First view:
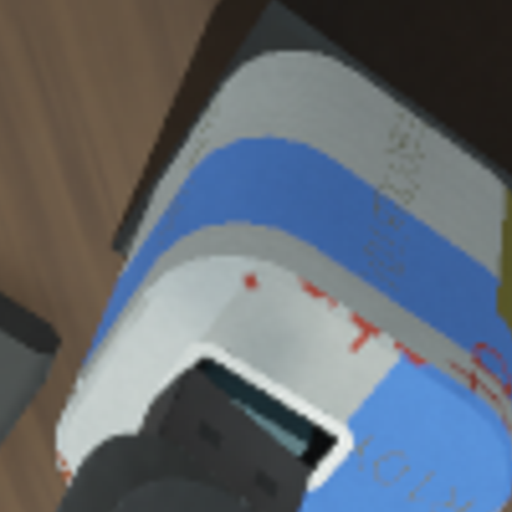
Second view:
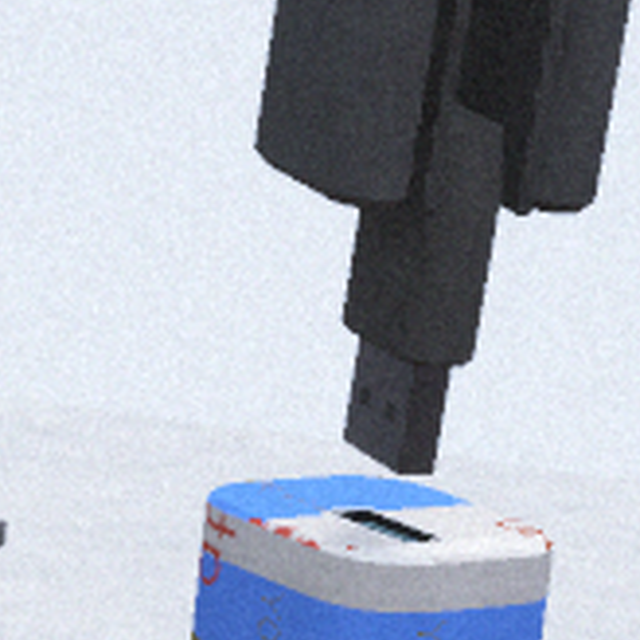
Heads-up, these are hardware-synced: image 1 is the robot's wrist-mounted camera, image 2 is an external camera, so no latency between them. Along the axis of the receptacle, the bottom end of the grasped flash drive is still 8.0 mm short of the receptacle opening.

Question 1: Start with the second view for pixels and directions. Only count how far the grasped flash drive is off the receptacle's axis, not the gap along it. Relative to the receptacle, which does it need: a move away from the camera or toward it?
away
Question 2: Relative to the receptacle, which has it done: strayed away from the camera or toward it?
toward
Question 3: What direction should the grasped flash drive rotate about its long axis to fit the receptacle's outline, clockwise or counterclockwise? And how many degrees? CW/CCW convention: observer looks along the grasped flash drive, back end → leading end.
counterclockwise, 9 degrees
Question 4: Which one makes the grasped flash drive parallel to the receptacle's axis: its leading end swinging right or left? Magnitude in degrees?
right, 3 degrees
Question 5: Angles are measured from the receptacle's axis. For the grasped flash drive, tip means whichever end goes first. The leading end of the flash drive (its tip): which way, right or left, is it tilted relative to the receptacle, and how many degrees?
Left, 3°
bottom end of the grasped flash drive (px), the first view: [235, 434]
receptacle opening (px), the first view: [256, 417]
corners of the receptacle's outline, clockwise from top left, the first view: [202, 351], [342, 438], [307, 480], [169, 396]
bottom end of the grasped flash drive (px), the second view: [387, 458]
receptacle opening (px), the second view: [386, 526]
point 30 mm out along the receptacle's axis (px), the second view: [421, 238]
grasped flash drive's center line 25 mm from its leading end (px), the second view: [427, 218]
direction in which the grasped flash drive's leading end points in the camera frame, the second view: [-0.14, 0.89, 0.43]
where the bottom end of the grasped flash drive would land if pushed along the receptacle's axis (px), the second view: [378, 533]
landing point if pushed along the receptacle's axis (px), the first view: [251, 375]
